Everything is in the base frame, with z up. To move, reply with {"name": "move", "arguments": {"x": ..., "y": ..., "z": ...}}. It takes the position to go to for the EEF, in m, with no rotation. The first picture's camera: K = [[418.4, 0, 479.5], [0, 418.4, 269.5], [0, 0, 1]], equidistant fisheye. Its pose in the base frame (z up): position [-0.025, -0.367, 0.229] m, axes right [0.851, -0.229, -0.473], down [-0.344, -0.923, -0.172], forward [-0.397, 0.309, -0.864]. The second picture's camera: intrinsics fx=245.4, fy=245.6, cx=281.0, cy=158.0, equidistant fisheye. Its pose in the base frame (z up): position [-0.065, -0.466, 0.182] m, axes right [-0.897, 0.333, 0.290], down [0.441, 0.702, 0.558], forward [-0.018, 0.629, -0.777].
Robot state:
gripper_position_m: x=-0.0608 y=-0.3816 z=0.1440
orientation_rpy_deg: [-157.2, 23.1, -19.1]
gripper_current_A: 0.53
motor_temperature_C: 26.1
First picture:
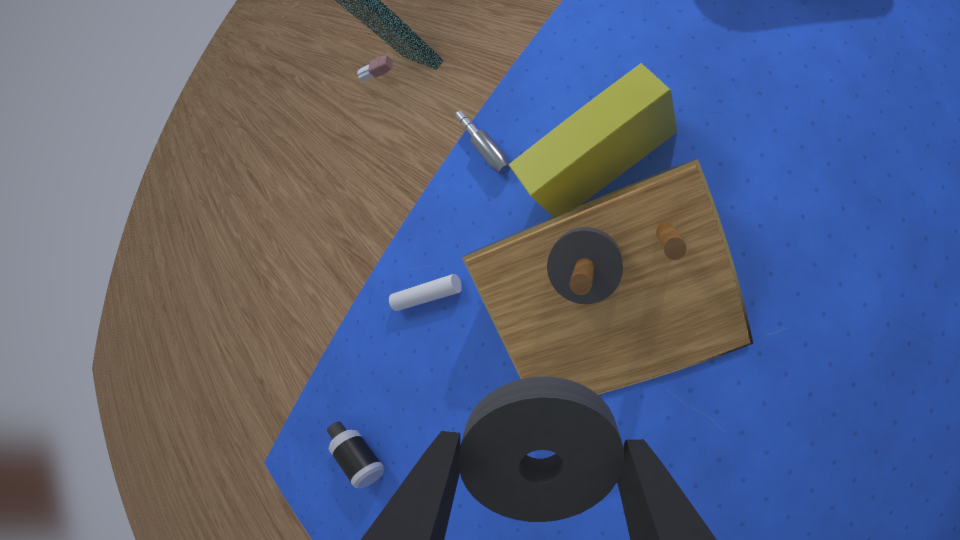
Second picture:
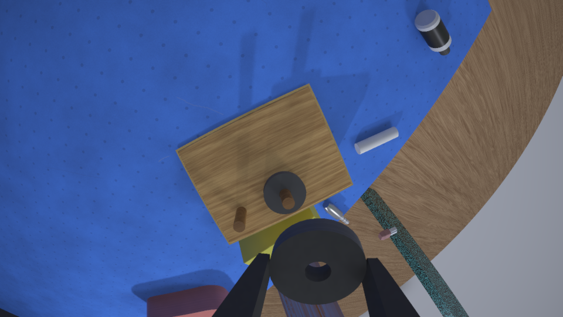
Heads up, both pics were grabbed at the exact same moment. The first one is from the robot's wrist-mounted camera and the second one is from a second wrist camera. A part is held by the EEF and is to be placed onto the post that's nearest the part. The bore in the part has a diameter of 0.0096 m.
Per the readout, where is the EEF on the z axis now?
0.1440
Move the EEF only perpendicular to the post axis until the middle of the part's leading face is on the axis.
{"name": "move", "arguments": {"x": -0.0570, "y": -0.3750, "z": 0.1476}}
